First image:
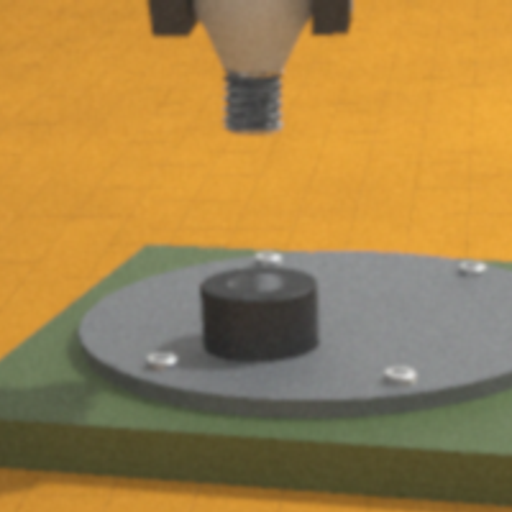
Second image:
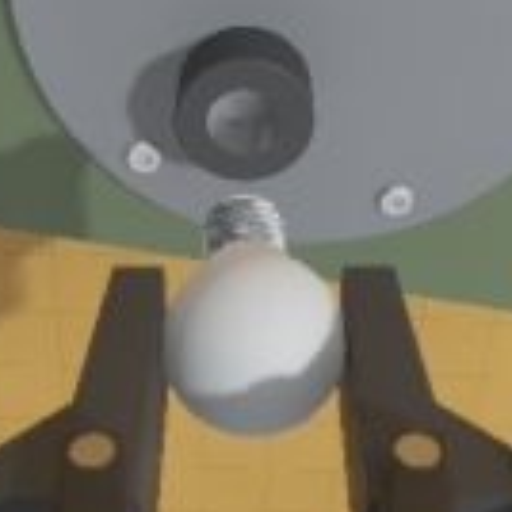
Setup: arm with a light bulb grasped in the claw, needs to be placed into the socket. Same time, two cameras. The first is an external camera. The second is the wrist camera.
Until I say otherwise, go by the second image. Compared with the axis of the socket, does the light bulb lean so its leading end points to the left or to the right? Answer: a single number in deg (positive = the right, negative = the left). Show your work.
Leading end at [243, 225]
30 mm back along its center line: [254, 362]
If it were straight, that would be at [243, 362]
The difference has a component of 11.7 px to the right
At about 7.98 px/mm, that's 11.7 / 7.98 = 1.5 mm
Its back end leans asin(1.5 / 30) = 3° that way, so its leading end points to the left
=> -3
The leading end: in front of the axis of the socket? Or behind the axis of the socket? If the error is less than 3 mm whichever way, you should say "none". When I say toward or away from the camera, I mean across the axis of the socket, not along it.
none
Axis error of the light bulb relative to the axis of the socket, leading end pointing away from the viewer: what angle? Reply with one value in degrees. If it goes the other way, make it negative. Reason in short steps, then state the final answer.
Leading end at [243, 225]
30 mm back along its center line: [254, 362]
If it were straight, that would be at [243, 362]
The difference has a component of 0.4 px toward the viewer
At about 6.01 px/mm, that's 0.4 / 6.01 = 0.1 mm
Its back end leans asin(0.1 / 30) = 0° that way
=> 0
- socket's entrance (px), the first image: [258, 282]
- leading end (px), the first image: [252, 129]
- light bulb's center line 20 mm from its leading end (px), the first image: [253, 24]
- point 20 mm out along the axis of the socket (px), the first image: [254, 184]
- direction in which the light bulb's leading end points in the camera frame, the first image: [-0.03, 0.90, 0.44]
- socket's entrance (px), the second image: [244, 122]
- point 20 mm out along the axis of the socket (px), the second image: [244, 186]
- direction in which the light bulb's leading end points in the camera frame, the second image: [-0.05, -0.55, 0.83]
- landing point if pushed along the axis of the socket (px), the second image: [244, 122]
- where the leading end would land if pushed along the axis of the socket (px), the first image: [258, 282]
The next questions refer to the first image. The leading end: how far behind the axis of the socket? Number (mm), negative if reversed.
0.1
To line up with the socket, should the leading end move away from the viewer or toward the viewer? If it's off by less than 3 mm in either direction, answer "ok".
ok
